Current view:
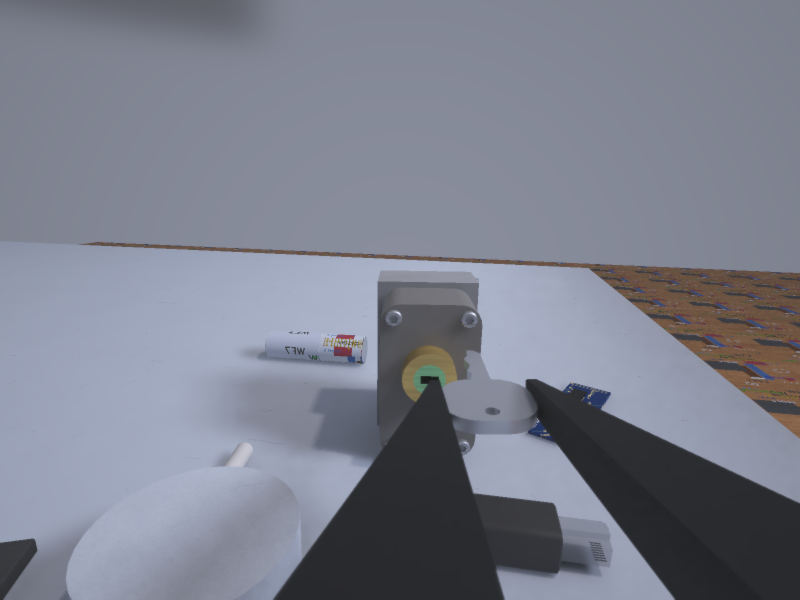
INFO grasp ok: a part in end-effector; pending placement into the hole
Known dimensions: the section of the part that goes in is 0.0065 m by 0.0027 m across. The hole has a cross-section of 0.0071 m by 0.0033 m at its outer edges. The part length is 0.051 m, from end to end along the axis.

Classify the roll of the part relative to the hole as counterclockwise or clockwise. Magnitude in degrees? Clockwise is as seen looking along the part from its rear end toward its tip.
Counterclockwise, 2°
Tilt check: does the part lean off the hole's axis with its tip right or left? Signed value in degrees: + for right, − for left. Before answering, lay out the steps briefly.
Tip at (469, 353)
50 mm back along its center line: (494, 426)
If it were straight, that would be at (496, 427)
The difference has a component of 1.7 px left
At about 4.07 px/mm, that's 1.7 / 4.07 = 0.4 mm
Its rear end leans asin(0.4 / 50) = 0° that way
Final answer: 0
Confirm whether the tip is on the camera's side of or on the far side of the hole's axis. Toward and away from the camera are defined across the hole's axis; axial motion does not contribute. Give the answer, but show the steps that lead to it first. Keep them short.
Tip at (469, 353), hole at (429, 380)
Gap along the axis ≈ 9.3 mm
Pushed straight in, it lands at (465, 344)
Its miss has a component of 26.5 px towards the camera
Scale that way ≈ 2.46 px/mm
Offset = 26.5 / 2.46 = 10.8 mm
Final answer: Camera's side
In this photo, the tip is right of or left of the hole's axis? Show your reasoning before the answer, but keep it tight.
Tip at (469, 353), hole at (429, 380)
Gap along the axis ≈ 9.3 mm
Pushed straight in, it lands at (465, 344)
Its miss has a component of 43.3 px right
Scale that way ≈ 2.64 px/mm
Offset = 43.3 / 2.64 = 16.4 mm
Final answer: Right
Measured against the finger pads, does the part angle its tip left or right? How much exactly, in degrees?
Right, 1°
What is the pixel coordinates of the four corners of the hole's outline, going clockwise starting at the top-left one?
(420, 375), (439, 376), (438, 384), (420, 384)
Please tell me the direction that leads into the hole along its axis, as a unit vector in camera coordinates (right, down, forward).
[0.01, -0.25, 0.97]
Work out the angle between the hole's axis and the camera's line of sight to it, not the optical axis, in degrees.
25°
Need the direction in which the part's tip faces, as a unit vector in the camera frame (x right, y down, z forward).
[0.02, -0.24, 0.97]
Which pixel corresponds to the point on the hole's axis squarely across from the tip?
(430, 390)
